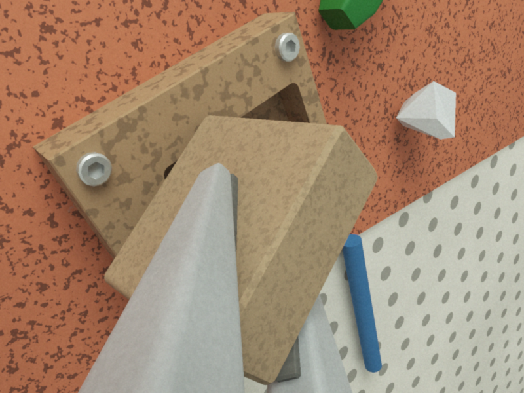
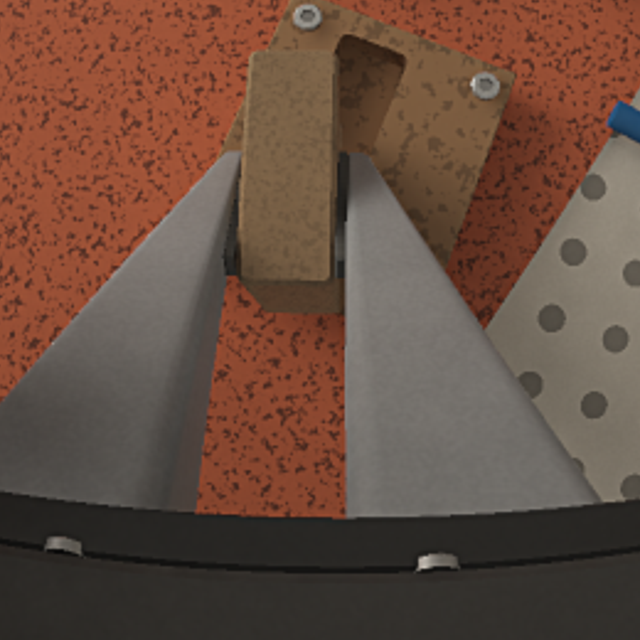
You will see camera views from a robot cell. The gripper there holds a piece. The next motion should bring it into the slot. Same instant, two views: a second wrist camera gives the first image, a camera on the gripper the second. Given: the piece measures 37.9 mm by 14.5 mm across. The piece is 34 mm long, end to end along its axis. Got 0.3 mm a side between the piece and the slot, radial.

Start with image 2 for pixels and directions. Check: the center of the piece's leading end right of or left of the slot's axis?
Left

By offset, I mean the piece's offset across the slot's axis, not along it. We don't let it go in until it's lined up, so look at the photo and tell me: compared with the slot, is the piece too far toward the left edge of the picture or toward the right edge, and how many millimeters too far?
Toward the left edge, 7 mm

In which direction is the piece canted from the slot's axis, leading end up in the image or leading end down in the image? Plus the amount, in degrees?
Down, 6.8 degrees

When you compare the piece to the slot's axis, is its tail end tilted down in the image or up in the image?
Up

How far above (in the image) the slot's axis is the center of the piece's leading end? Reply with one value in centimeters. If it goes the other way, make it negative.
-1.9

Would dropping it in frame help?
No

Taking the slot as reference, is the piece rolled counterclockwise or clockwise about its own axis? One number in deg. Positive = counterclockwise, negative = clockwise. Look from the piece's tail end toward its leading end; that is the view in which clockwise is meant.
21.5

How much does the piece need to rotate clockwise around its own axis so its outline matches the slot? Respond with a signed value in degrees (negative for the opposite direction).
21.5

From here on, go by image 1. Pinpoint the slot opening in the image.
x=245, y=151

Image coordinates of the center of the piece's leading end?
x=181, y=209

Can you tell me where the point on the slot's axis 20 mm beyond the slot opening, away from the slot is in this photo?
x=306, y=172

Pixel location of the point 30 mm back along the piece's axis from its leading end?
x=287, y=248

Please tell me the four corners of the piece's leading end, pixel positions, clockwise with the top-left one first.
x=206, y=117, x=245, y=154, x=155, y=302, x=104, y=277

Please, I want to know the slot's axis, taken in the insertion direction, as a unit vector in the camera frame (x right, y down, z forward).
[-0.60, -0.28, 0.75]

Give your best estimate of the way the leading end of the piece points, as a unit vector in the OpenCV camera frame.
[-0.66, -0.18, 0.72]

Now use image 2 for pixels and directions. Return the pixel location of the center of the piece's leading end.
x=302, y=216

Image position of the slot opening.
x=341, y=126

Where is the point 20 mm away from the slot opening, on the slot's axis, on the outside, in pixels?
x=339, y=99

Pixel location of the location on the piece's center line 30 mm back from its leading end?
x=290, y=169

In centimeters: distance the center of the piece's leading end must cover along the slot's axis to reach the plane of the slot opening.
0.4 cm

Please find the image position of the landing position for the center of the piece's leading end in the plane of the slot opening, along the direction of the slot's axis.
x=303, y=219

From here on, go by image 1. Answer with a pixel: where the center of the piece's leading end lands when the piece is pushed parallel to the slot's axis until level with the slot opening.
x=172, y=204

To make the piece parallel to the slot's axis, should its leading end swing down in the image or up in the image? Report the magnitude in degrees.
Up, 6.6 degrees

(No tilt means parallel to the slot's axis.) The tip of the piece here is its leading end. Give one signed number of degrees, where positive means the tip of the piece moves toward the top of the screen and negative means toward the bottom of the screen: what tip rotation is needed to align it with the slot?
6.6

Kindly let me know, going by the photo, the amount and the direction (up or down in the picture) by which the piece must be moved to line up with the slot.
Up, 17 mm

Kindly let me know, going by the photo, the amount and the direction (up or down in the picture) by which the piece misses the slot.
Down, 17 mm
